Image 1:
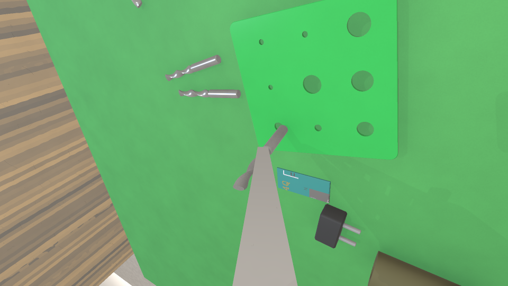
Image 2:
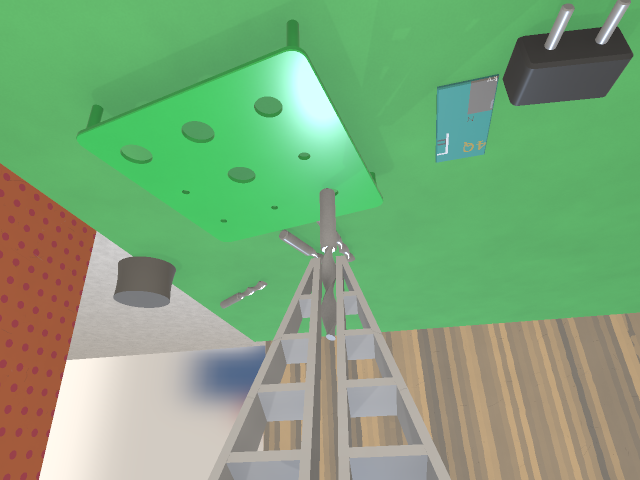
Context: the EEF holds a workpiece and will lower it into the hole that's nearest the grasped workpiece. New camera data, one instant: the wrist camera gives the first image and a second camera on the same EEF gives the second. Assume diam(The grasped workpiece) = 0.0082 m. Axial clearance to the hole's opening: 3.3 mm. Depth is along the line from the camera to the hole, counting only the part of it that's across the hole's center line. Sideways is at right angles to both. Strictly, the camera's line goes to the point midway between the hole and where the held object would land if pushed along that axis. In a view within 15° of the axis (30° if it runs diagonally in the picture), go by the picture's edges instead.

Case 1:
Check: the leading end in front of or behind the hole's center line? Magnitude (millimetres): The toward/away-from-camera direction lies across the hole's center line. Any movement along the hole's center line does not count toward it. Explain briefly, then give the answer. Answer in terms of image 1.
Image 1: leading end at (283, 128), hole at (278, 126)
Image 2: leading end at (327, 192), hole at (330, 192)
Let g be the gap along the axis, d the offset away from image 1's camera, and s the offset downward in image 1
s ≈ 4.1 mm
In image 1 it looks -1.8 mm out along the axis: 0.62 g + 0.78 d - 0.01 s = -1.8
In image 2 it looks -2.0 mm across the axis (right is positive): 0.85 d + 0.52 s = -2.0
Solving: g = 3.3 mm, d = -4.9 mm
Answer: 4.9 mm in front

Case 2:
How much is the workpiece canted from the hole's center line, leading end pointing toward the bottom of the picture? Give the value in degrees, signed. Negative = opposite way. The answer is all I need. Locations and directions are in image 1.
-4

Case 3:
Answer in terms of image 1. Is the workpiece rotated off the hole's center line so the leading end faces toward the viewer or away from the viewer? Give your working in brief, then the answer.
Leading end at (283, 128)
50 mm back along its center line: (259, 160)
If it were straight, that would be at (252, 159)
The difference has a component of 3.4 px toward the viewer
At about 0.97 px/mm, that's 3.4 / 0.97 = 3.5 mm
Its tail end leans asin(3.5 / 50) = 4° that way, so its leading end points away from the viewer
Answer: away
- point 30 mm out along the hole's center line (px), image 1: (261, 143)
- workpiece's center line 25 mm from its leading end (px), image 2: (328, 230)
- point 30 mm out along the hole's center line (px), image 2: (333, 240)
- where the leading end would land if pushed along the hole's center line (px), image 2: (326, 186)
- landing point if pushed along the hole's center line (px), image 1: (285, 127)

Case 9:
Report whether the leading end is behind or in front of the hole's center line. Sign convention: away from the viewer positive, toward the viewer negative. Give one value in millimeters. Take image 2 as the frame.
-6.0
